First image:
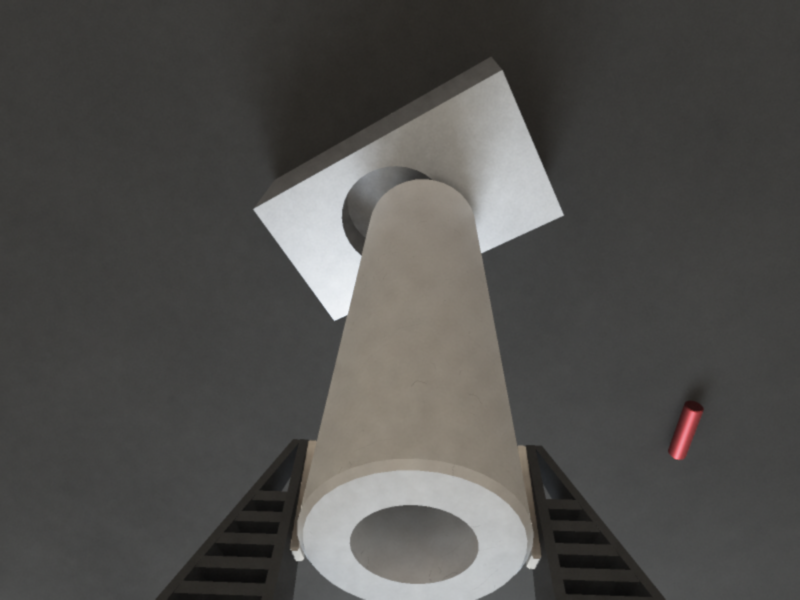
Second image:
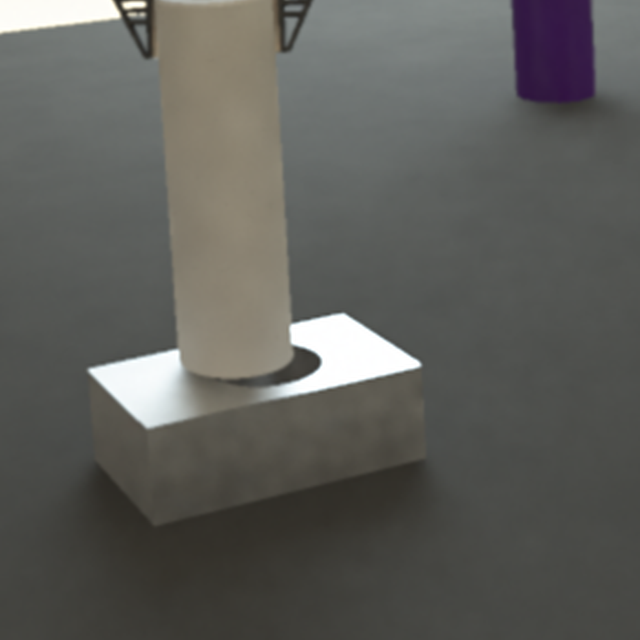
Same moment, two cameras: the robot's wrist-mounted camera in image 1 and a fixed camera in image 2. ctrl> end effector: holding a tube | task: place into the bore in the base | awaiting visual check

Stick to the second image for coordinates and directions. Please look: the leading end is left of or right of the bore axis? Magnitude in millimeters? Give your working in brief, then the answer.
Leading end at (236, 355), bore at (264, 363)
Gap along the axis ≈ 1.4 mm
Pushed straight in, it lands at (236, 360)
Its miss has a component of 27.4 px left
Scale that way ≈ 3.35 px/mm
Offset = 27.4 / 3.35 = 8.2 mm
Answer: 8.2 mm left

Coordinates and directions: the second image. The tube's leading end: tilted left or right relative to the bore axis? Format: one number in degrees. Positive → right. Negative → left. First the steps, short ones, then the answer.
Leading end at (236, 355)
50 mm back along its center line: (225, 195)
If it were straight, that would be at (224, 195)
The difference has a component of 1.0 px right
At about 3.38 px/mm, that's 1.0 / 3.38 = 0.3 mm
Its back end leans asin(0.3 / 50) = 0° that way
Answer: 0

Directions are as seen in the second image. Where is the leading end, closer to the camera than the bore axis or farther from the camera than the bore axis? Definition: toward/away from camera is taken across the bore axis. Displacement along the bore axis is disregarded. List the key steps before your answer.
The second image: leading end at (236, 355), bore at (264, 363)
The first image: leading end at (422, 230), bore at (396, 220)
Let g be the gap along the axis, d the offset away from the second image's camera, and s the offset to the right in the second image
s ≈ -8.2 mm
In the second image it looks 2.7 mm out along the axis: 0.93 g + 0.37 d = 2.7
In the first image it looks 2.4 mm out along the axis: 0.39 g + 0.9 d + 0.19 s = 2.4
Solving: g = 1.4 mm, d = 3.8 mm
Answer: Farther

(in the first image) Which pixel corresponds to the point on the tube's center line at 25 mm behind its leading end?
(421, 267)

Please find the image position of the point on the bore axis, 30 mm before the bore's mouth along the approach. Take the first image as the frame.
(391, 262)

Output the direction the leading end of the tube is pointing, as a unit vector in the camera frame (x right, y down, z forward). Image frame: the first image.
[0.05, -0.52, 0.85]

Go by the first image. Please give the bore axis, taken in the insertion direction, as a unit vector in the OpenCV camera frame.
[0.04, -0.52, 0.85]

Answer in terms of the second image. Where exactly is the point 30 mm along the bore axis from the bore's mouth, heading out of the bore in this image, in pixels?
(257, 267)

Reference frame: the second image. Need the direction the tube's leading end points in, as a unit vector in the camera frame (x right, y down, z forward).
[0.07, 0.99, 0.15]

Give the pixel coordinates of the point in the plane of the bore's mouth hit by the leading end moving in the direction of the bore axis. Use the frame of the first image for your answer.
(422, 229)
